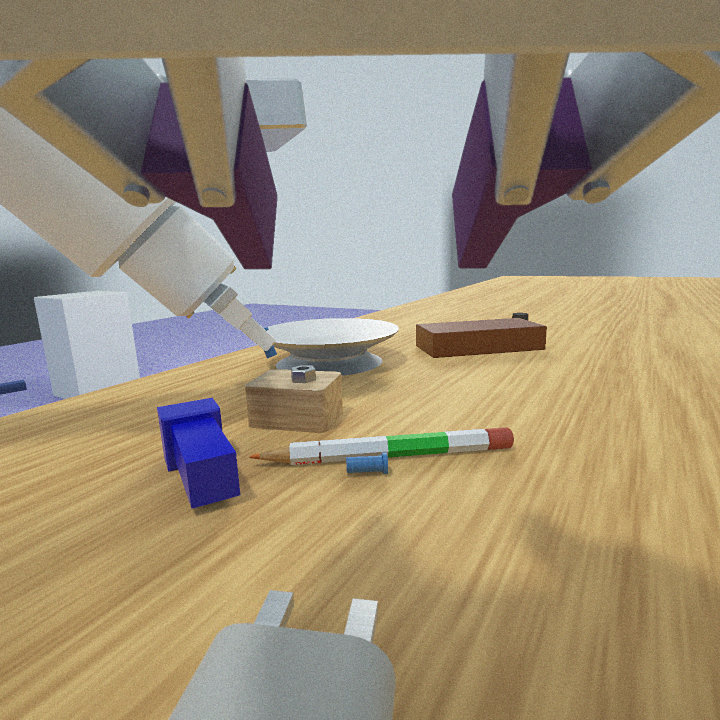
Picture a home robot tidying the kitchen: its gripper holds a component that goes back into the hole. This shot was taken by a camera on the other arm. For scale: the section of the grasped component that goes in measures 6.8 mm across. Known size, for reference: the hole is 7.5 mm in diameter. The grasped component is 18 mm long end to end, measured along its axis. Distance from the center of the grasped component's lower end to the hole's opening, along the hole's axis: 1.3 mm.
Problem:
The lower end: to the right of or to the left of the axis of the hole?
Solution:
Left
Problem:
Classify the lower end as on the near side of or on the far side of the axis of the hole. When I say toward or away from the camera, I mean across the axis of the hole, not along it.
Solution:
Far side
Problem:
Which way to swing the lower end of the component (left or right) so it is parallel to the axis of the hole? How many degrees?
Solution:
18.6 deg left
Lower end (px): (272, 356)
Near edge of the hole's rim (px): (303, 369)
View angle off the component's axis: 84.9 deg
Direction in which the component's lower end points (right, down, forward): [0.36, 0.92, 0.16]
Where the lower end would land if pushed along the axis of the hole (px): (272, 358)
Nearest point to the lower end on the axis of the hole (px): (302, 366)
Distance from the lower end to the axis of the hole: 35 mm
